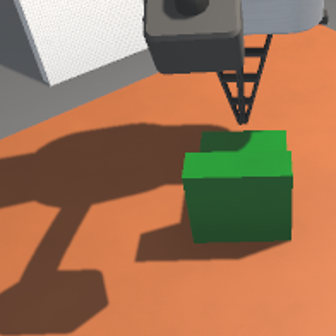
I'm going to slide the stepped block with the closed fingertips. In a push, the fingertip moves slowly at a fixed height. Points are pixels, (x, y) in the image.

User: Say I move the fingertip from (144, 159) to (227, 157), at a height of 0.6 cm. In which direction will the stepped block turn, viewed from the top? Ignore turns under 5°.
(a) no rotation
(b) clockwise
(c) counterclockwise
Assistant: b
